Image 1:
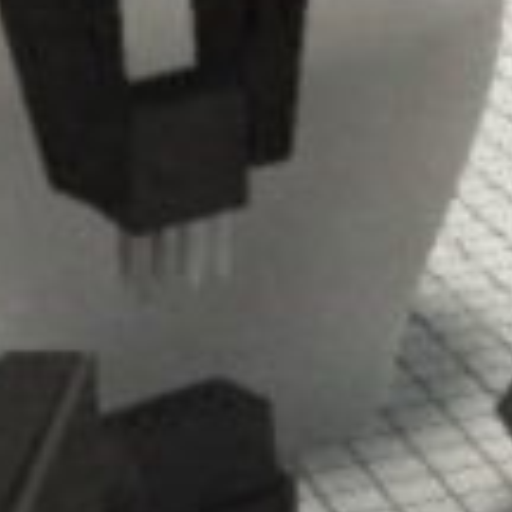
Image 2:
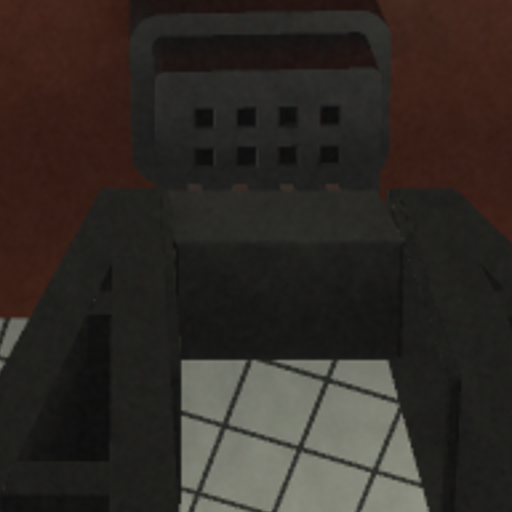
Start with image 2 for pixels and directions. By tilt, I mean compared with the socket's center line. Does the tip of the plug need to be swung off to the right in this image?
Yes.
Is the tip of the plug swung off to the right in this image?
No.
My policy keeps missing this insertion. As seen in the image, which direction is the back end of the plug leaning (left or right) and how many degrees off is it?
Right, 2 degrees
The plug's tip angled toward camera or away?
away
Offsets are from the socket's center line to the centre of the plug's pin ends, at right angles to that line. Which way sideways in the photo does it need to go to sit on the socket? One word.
right
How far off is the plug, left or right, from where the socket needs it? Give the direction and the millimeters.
1 mm left
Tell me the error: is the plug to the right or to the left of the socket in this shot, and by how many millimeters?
To the left, 1 millimeter
